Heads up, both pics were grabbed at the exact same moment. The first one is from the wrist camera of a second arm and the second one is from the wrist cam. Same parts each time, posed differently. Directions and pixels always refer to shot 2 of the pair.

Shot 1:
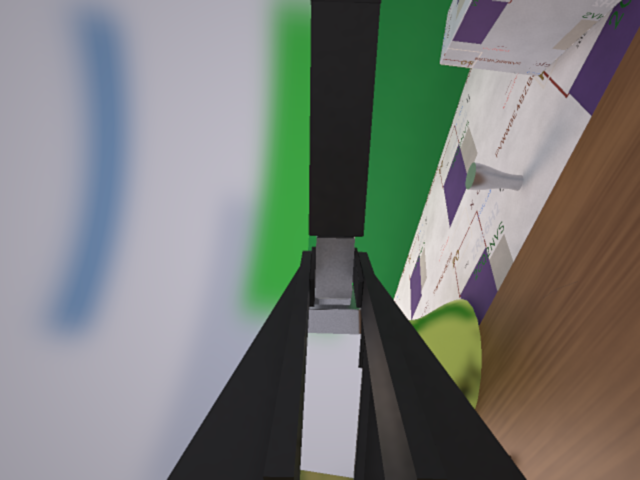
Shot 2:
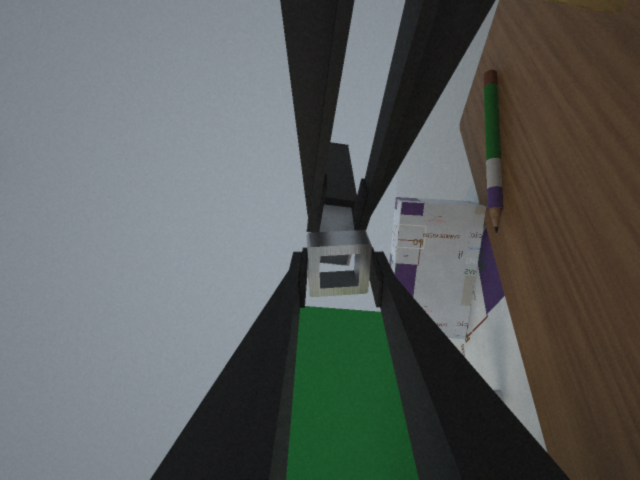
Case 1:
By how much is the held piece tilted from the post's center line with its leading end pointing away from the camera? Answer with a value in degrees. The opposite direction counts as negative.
3

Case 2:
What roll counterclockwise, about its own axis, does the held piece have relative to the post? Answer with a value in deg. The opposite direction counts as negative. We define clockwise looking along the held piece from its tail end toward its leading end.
8

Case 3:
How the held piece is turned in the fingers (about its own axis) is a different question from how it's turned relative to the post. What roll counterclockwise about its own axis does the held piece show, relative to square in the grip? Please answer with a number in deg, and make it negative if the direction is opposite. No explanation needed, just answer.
0

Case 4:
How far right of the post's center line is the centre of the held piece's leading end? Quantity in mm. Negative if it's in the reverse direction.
0.3

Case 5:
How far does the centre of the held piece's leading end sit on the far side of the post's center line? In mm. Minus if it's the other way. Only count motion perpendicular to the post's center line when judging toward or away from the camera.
0.1

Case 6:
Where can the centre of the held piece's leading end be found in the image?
(336, 256)

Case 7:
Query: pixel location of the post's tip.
(335, 253)

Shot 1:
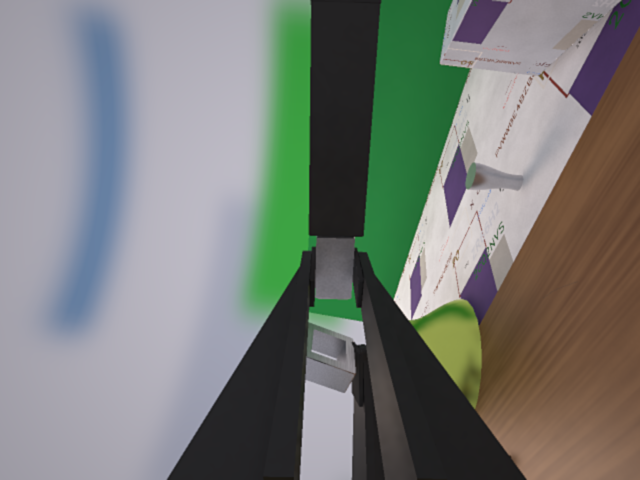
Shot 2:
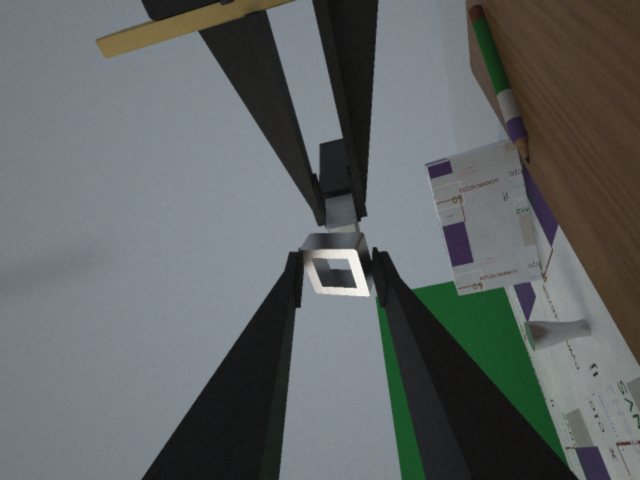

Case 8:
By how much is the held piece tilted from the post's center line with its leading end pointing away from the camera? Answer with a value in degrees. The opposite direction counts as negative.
-3

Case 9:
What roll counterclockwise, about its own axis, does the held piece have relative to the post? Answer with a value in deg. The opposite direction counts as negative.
2

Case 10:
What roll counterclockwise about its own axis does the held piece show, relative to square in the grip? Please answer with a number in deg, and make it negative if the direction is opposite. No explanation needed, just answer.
17

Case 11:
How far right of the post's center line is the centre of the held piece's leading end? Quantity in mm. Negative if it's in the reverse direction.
-1.6

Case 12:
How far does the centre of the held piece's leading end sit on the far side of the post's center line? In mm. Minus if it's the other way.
-6.3

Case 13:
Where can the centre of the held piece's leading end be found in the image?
(342, 255)

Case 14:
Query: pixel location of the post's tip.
(344, 236)

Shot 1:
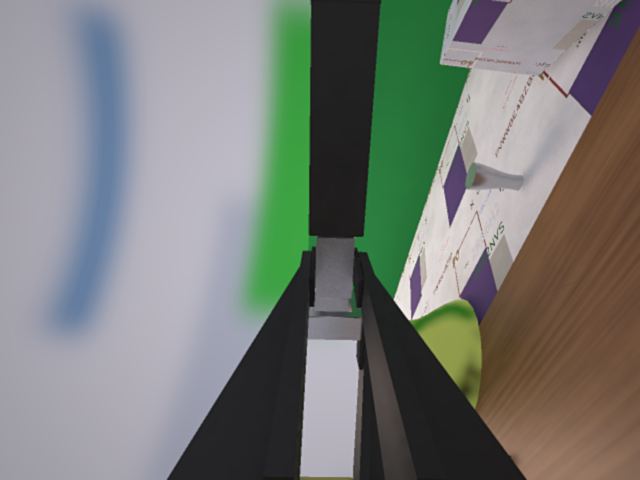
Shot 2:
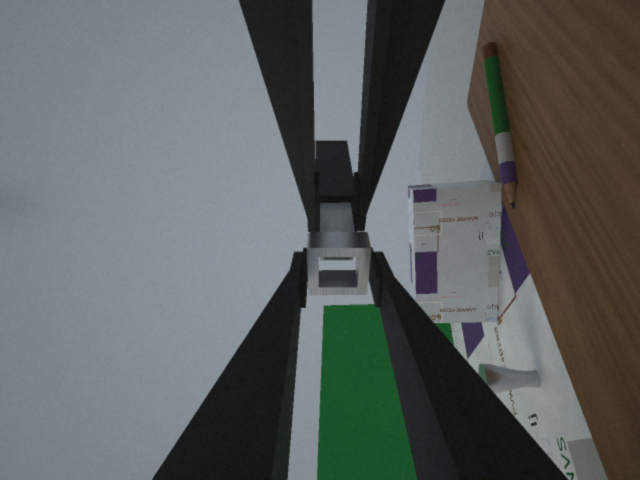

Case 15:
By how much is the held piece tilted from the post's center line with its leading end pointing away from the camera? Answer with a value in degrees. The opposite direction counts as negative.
0

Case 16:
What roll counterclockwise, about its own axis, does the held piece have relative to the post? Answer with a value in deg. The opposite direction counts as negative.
0

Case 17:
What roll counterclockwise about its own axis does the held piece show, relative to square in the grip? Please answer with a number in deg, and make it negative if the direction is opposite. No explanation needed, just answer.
0

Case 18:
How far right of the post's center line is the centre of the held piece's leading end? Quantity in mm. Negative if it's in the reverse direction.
0.0

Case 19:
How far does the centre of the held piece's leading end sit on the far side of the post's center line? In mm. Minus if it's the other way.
0.0

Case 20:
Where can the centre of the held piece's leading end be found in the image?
(337, 255)

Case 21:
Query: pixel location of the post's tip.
(337, 249)

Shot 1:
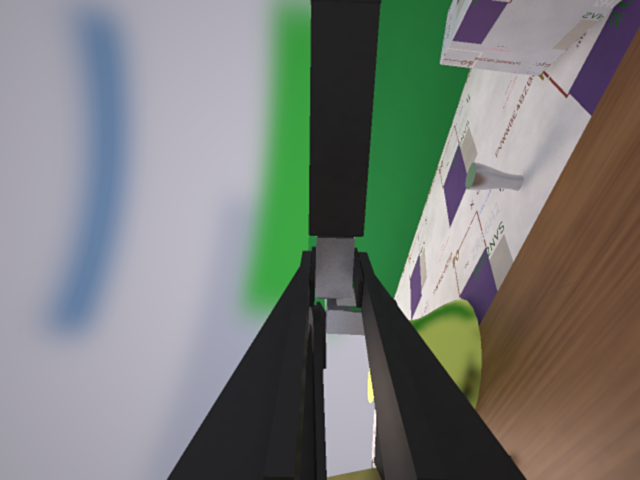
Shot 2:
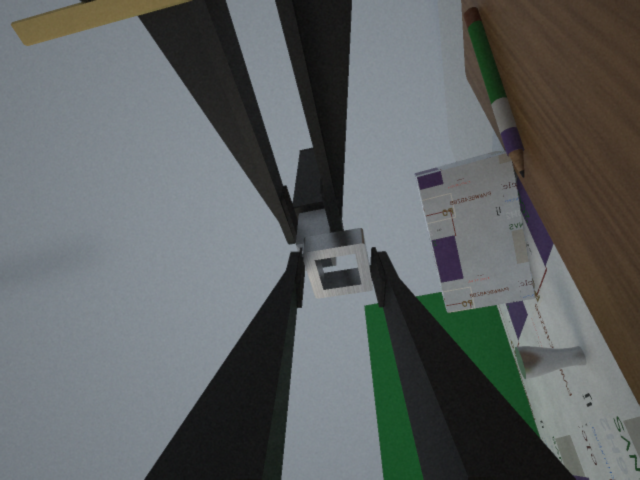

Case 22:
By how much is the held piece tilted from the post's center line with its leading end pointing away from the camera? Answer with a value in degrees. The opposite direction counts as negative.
0

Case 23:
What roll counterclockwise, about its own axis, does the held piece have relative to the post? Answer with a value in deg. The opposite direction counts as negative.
0

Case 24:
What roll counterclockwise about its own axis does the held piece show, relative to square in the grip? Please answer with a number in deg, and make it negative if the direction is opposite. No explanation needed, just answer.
12

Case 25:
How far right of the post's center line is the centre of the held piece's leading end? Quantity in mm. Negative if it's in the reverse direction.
9.1

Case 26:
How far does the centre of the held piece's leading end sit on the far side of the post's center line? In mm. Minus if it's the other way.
-2.1

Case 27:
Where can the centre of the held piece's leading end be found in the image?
(338, 255)

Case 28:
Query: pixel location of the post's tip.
(316, 257)
